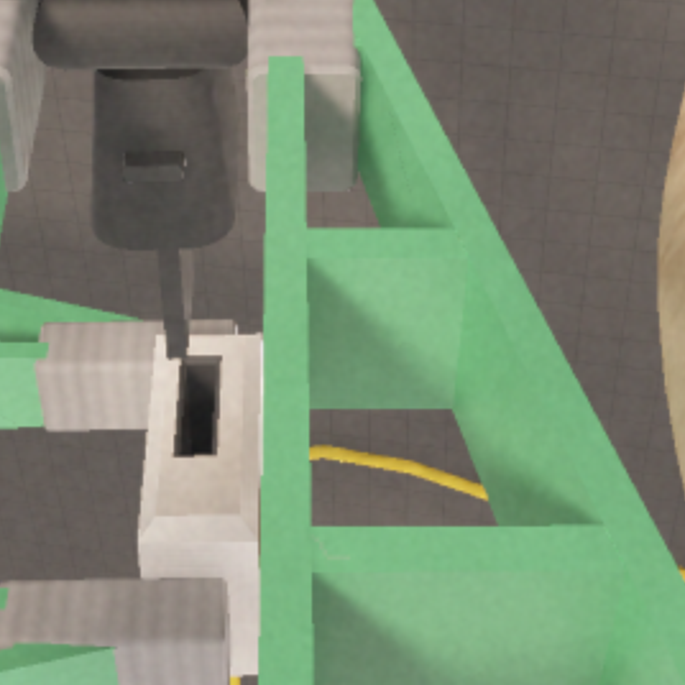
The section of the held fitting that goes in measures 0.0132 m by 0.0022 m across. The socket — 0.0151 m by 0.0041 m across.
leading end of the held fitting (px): (181, 318)
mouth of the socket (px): (198, 404)
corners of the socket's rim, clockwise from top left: (185, 360), (216, 359), (211, 451), (179, 452)
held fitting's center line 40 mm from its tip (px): (156, 16)
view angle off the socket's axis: 40°
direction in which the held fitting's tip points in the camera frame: [0.02, 0.85, 0.53]
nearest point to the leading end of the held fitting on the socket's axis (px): (187, 236)
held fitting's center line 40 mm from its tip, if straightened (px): (160, 29)
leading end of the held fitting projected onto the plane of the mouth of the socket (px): (193, 488)

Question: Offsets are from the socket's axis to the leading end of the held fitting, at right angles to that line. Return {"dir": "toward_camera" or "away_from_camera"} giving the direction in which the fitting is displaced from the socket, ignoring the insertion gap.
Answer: {"dir": "toward_camera"}

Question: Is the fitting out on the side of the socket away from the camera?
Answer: No

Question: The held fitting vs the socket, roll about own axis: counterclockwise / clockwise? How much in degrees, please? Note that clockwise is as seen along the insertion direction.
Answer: 0°

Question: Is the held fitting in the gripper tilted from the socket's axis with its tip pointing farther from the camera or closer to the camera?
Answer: closer
